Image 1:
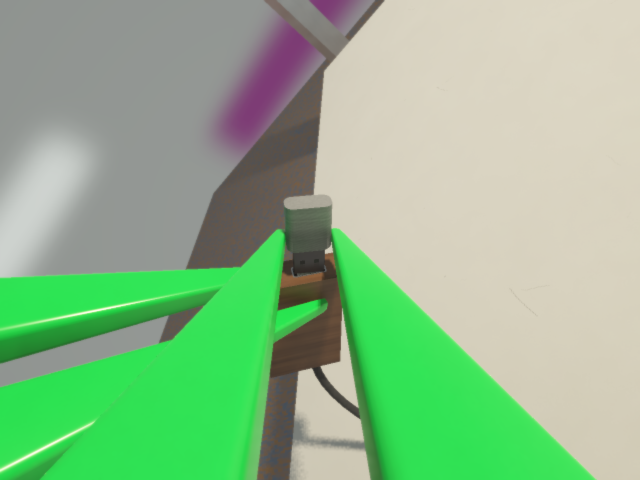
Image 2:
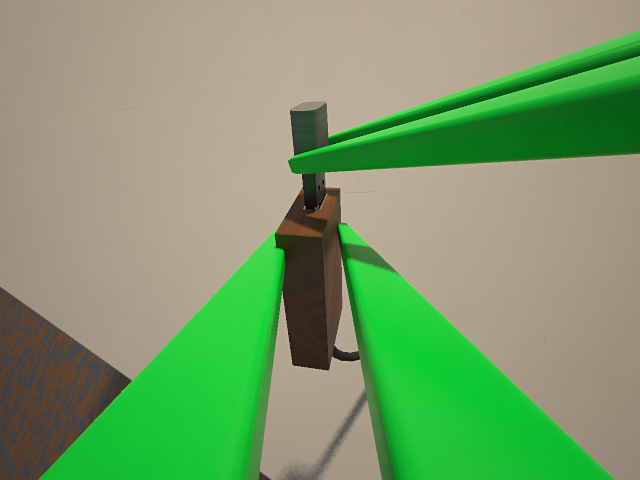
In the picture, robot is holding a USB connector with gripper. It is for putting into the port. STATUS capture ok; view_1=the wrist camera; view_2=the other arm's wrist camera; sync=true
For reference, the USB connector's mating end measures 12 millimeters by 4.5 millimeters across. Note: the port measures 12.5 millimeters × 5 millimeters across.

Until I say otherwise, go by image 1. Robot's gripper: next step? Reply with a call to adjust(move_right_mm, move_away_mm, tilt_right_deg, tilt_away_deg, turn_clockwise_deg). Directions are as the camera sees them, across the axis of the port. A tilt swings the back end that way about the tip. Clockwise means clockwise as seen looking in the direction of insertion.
adjust(0.0, 0.0, -2, -2, -4)
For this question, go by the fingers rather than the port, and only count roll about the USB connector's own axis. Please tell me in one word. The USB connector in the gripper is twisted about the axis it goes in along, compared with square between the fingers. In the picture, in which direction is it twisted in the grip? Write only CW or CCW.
CCW
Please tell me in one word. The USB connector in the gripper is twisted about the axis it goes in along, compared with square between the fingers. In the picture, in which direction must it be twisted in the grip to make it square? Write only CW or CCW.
CW
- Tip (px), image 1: (308, 268)
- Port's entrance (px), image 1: (308, 269)
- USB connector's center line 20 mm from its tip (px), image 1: (308, 227)
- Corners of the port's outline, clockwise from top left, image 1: (292, 268), (322, 262), (325, 271), (294, 276)
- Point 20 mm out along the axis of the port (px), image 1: (306, 229)
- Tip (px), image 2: (315, 200)
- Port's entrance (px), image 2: (315, 201)
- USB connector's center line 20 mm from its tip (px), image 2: (311, 142)
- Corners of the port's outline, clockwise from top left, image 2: (312, 193), (326, 193), (319, 209), (304, 208)
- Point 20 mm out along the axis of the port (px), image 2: (312, 144)
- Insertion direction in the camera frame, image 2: [0.05, 0.84, 0.53]
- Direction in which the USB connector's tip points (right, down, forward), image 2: [0.06, 0.87, 0.50]
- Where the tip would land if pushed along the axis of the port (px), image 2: (315, 201)
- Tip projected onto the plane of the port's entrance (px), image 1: (308, 269)
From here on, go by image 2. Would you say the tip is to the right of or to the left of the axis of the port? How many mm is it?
0.0 mm
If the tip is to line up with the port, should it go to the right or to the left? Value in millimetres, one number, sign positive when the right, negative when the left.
0.0
